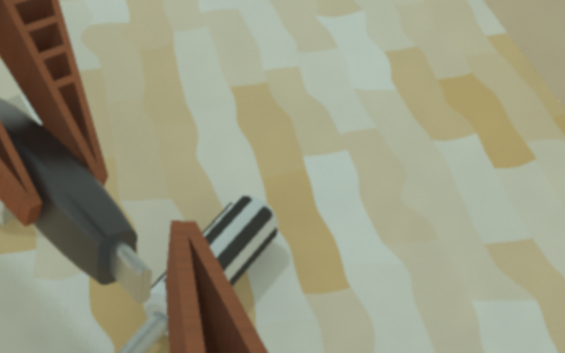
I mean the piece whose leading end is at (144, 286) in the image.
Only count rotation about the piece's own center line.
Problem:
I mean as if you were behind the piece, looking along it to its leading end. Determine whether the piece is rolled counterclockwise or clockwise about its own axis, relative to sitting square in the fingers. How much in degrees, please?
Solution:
7° counterclockwise

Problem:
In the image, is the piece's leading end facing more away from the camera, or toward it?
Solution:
Toward
